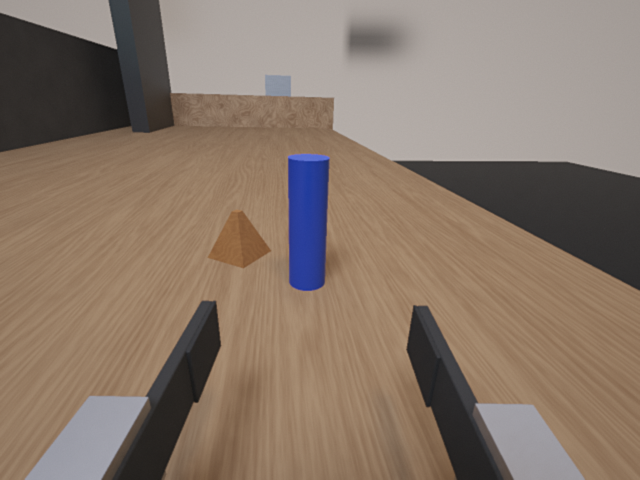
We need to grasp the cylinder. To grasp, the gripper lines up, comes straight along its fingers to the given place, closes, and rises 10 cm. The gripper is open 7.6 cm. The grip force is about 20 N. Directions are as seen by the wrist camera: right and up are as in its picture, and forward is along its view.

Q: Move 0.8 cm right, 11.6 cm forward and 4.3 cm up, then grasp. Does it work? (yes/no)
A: yes

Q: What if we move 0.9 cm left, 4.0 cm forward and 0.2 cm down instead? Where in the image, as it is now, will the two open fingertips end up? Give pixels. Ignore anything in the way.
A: [225, 309] and [372, 312]

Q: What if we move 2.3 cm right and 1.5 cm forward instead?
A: [281, 315] and [452, 318]

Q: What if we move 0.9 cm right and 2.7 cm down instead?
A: [241, 392] and [431, 396]
